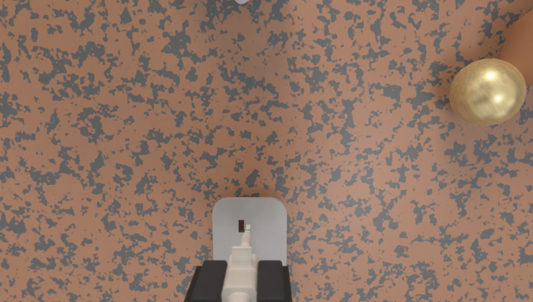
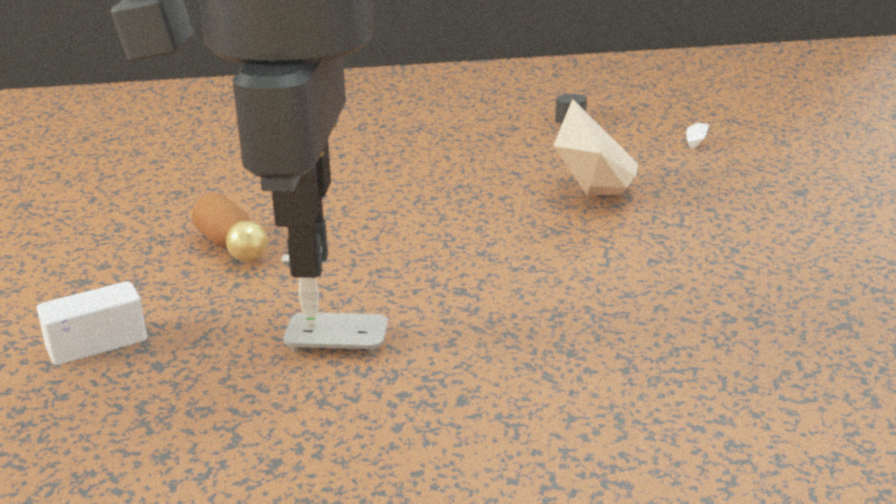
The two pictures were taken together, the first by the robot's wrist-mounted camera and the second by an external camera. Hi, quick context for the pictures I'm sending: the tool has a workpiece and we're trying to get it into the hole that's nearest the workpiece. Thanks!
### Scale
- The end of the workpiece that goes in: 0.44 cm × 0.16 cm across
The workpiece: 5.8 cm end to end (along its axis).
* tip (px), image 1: (248, 229)
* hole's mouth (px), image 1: (241, 226)
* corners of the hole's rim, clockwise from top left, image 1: (238, 219), (244, 219), (244, 232), (238, 232)
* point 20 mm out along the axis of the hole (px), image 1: (237, 250)
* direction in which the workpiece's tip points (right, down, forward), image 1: [0.00, -0.19, 0.98]
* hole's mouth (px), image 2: (307, 331)
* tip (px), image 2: (311, 327)
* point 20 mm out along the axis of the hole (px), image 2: (304, 294)
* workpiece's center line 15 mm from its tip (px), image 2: (309, 300)
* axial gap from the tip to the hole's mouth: 0 mm
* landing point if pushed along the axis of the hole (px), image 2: (311, 328)
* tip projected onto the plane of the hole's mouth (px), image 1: (248, 229)
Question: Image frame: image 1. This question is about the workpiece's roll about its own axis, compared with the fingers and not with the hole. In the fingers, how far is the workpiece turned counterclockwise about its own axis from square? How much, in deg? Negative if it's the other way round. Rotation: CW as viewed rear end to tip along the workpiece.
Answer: 0.0
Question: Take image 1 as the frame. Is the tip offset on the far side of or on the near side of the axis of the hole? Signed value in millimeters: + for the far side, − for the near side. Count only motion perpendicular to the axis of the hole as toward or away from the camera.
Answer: 1
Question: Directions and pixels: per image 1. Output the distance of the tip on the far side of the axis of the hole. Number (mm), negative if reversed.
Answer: 1
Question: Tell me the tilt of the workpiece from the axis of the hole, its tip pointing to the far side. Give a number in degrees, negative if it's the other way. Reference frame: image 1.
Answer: 0.0
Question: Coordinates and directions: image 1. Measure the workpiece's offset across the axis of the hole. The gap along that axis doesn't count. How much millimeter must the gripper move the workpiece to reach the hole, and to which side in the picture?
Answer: 3 mm to the left
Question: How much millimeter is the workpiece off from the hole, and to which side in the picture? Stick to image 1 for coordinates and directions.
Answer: 3 mm to the right
